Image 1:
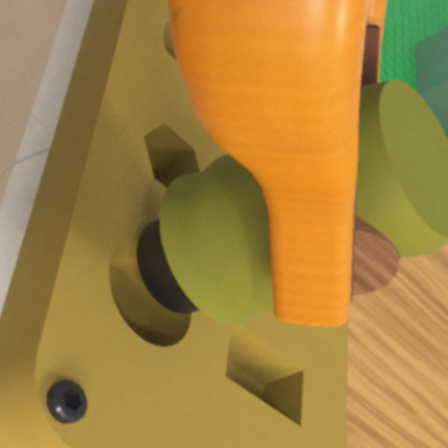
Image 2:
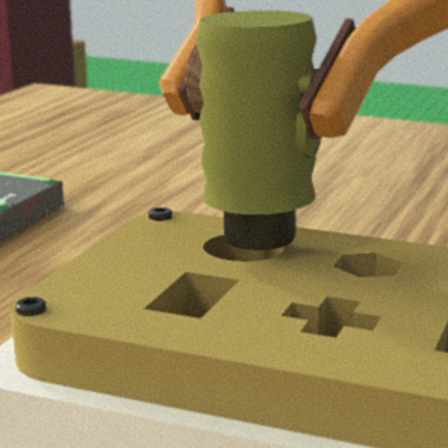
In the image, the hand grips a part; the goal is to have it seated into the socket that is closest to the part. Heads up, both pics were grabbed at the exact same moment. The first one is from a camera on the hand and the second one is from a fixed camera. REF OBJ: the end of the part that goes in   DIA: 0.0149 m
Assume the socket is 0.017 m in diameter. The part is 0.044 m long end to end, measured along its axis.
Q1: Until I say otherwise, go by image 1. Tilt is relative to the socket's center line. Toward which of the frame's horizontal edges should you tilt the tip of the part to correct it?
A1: Toward the bottom edge

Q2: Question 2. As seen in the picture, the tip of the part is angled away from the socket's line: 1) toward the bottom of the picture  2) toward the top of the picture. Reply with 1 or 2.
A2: 2

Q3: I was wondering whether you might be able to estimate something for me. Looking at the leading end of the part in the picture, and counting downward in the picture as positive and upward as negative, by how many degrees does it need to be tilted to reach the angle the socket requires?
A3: +2°

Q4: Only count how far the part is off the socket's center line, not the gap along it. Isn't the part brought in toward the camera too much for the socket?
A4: No

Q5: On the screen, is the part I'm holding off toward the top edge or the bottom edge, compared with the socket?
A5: top
